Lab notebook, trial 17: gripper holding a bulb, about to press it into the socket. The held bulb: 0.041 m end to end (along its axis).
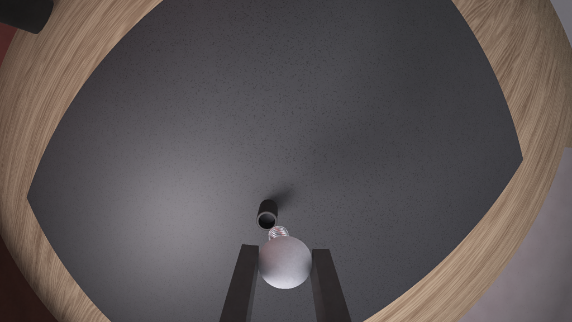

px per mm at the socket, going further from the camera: 1.2
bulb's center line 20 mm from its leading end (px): (282, 253)
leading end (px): (278, 233)
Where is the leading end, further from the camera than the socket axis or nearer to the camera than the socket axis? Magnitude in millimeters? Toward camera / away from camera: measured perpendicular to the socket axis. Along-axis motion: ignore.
8 mm nearer
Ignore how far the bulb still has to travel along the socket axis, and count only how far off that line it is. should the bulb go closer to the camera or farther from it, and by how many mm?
farther from the camera, 8 mm
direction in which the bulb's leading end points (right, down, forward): [-0.17, -0.22, 0.96]
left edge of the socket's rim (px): (258, 220)
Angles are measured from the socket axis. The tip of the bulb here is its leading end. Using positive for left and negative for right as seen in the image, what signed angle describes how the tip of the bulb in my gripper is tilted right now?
7°
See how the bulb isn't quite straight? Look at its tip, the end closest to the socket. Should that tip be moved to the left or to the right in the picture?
Right
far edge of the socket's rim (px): (266, 229)
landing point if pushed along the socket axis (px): (277, 213)
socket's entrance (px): (266, 221)
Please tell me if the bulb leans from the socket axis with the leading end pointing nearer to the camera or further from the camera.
nearer
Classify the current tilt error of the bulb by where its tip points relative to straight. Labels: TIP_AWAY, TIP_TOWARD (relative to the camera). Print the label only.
TIP_TOWARD
